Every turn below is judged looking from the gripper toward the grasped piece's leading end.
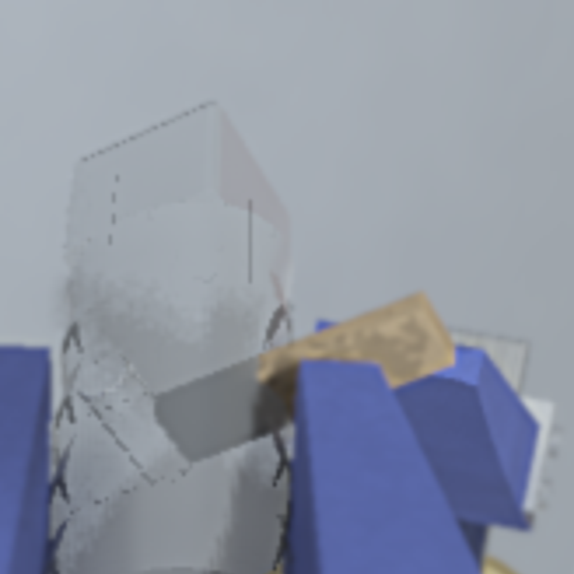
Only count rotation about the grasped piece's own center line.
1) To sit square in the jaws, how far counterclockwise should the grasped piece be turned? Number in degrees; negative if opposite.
-31.2
